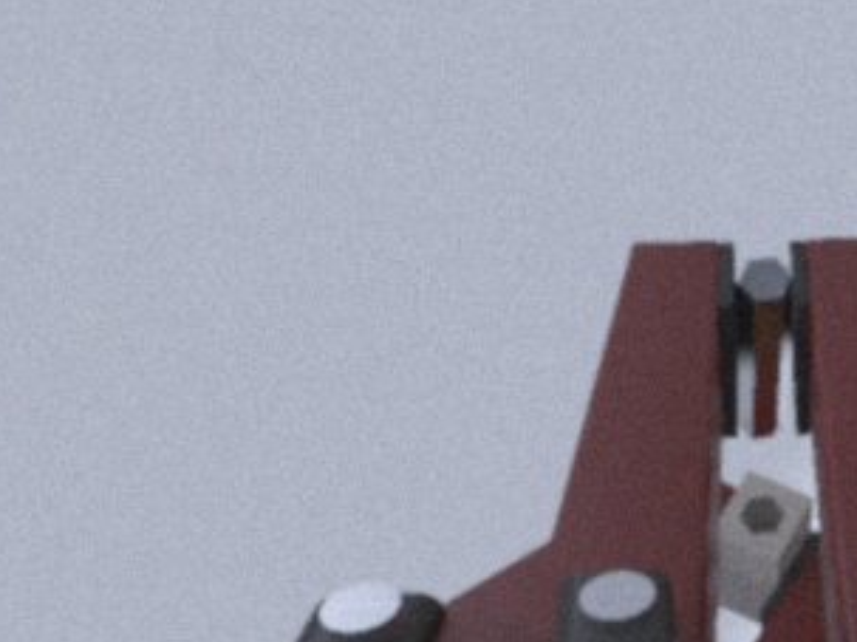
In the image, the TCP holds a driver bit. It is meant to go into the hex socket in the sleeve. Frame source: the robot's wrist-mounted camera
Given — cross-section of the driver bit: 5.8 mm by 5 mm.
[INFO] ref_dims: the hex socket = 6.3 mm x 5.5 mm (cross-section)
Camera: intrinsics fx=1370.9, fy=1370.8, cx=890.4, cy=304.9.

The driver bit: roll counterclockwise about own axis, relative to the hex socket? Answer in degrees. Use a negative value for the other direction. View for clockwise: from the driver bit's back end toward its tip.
+7
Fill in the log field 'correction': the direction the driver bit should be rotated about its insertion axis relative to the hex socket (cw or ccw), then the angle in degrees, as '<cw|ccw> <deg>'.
cw 7
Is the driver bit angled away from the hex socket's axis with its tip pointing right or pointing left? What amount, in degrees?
1 degree left
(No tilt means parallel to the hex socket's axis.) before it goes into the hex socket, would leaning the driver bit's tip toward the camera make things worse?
no
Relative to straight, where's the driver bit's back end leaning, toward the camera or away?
It's leaning toward the camera.
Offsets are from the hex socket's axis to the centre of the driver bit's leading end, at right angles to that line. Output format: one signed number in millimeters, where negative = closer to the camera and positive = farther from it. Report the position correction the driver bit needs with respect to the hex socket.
2.0
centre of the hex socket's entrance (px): (762,515)
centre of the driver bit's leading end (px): (760,419)
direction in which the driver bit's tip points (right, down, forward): [-0.10, 0.46, 0.88]
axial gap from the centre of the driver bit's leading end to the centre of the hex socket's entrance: 27.3 mm
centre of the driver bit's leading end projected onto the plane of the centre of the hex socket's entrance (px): (764,528)
